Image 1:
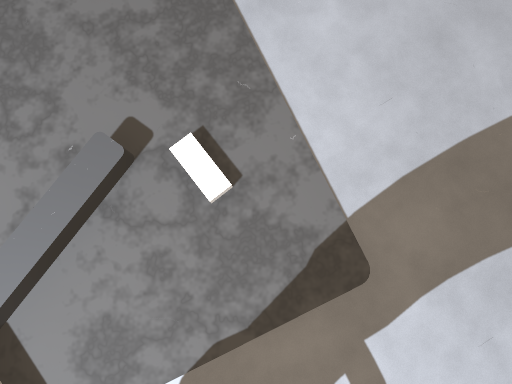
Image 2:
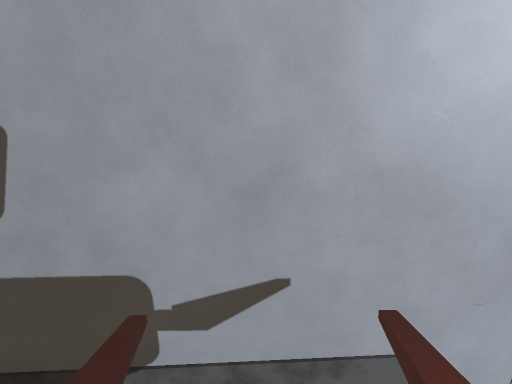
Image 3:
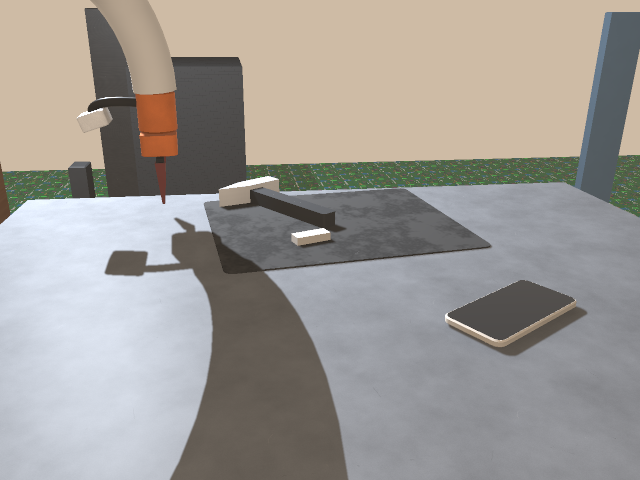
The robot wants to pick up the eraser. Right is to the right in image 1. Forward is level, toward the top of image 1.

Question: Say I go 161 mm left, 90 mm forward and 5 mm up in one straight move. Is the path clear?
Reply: Yes.
